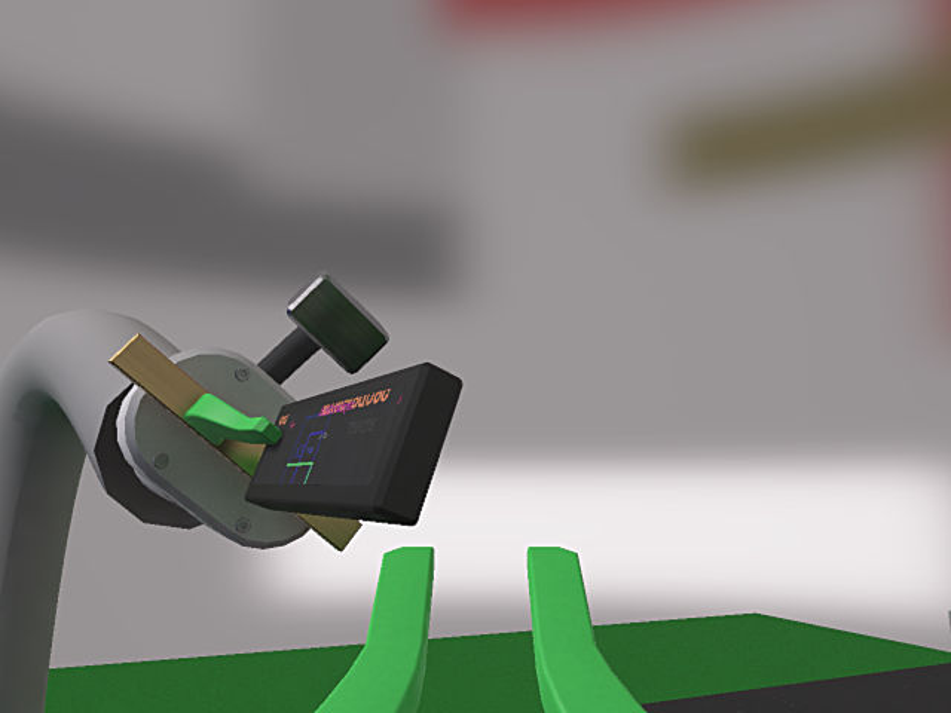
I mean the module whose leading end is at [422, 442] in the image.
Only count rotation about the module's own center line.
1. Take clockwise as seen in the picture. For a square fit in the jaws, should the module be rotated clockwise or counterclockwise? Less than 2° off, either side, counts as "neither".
clockwise
